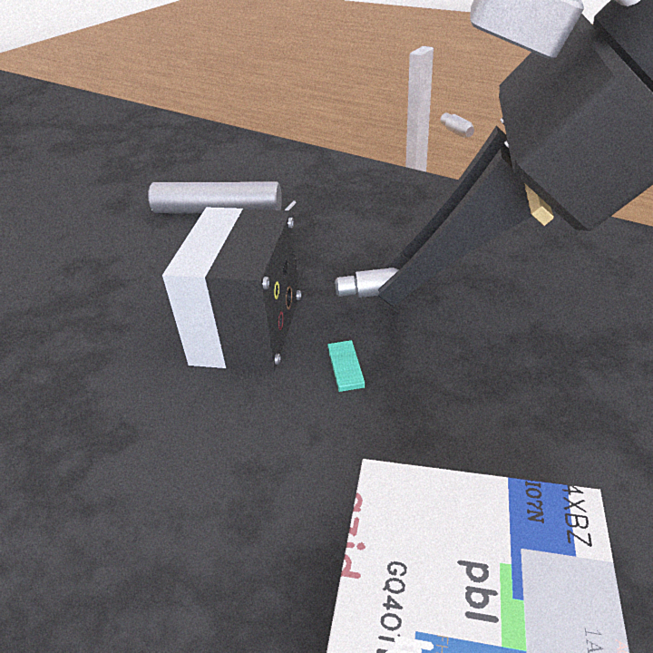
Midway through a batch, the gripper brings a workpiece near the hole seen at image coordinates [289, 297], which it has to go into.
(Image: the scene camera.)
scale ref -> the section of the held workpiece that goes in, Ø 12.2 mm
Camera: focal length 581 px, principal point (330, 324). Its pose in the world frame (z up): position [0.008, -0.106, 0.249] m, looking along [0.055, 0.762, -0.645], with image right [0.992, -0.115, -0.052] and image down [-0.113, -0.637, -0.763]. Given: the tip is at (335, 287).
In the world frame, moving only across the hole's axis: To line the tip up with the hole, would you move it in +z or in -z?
-z
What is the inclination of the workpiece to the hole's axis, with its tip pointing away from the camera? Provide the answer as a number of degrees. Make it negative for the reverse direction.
-9
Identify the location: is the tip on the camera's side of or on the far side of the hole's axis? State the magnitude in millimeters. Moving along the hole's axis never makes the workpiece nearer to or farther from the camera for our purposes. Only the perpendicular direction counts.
Can't tell exactly from this view: somewhere between 4.0 mm to the camera's side and 8.0 mm to the far side. I'd look again from closer, or from another side.
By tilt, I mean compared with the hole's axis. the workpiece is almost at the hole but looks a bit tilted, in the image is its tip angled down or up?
its tip is angled down.
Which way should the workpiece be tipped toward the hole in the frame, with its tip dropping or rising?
rising
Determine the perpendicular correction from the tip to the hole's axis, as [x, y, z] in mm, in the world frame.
[-1.9, -6.8, -5.2]
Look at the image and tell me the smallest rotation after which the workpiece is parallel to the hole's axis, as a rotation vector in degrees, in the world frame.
[1, 2, -13]
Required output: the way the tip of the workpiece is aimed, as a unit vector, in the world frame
[-1.00, 0.05, -0.04]
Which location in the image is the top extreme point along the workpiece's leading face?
(334, 280)
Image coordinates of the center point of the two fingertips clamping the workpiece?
(386, 286)
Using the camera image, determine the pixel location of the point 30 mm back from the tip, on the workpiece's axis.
(381, 282)
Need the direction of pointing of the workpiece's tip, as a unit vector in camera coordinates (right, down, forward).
[-0.99, 0.11, 0.01]
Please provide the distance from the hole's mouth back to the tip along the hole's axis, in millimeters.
29.8 mm
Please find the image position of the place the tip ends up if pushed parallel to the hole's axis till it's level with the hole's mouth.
(290, 284)
